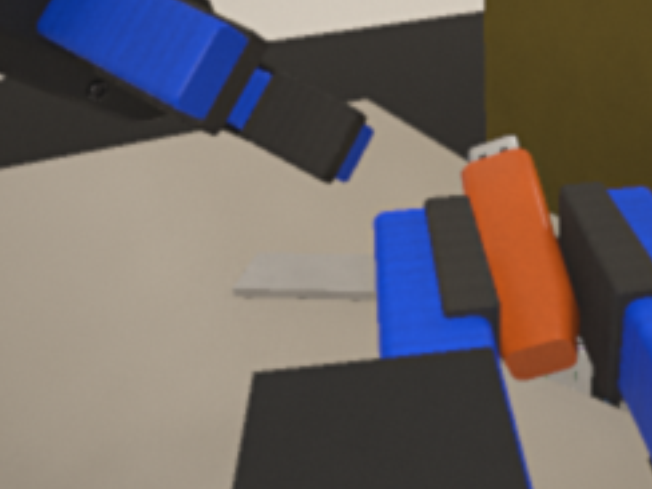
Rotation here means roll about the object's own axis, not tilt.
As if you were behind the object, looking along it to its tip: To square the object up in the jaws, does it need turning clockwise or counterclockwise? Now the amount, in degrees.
Clockwise, 18°
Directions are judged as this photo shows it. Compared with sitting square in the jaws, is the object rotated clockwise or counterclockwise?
Counterclockwise
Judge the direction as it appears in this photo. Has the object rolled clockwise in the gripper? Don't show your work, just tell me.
No
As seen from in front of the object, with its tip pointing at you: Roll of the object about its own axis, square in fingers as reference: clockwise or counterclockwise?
Clockwise
